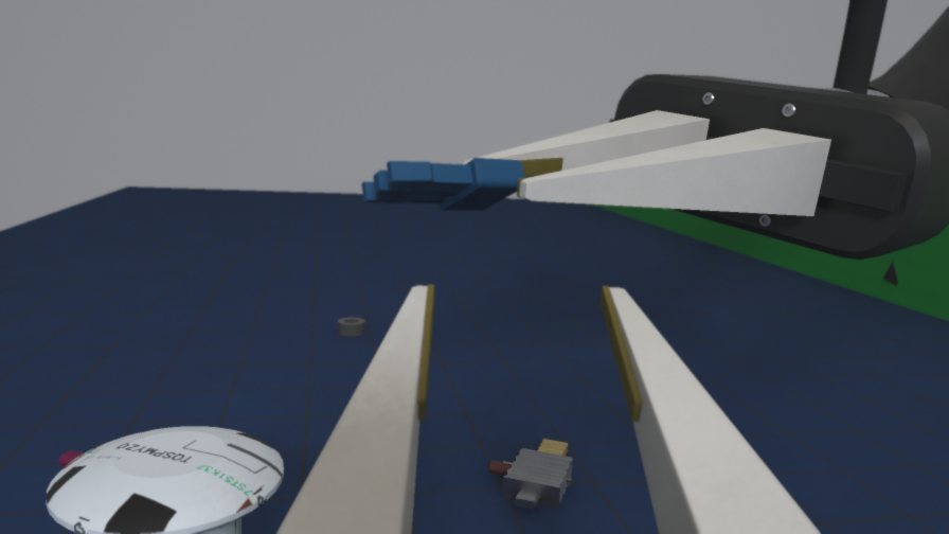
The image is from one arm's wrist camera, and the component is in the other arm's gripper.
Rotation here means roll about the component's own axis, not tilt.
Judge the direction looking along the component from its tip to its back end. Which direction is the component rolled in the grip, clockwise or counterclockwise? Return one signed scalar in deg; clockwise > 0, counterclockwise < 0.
-30
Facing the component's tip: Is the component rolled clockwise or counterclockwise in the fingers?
counterclockwise
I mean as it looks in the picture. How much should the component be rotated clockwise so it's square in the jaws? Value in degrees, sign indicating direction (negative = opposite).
30
